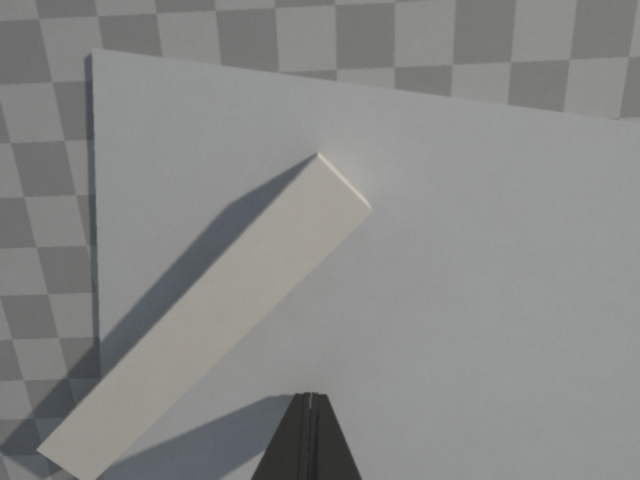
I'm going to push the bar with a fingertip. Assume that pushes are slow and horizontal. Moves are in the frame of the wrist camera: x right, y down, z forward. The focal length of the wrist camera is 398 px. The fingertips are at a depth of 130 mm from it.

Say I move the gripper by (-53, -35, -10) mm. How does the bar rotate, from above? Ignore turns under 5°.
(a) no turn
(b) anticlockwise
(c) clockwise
c
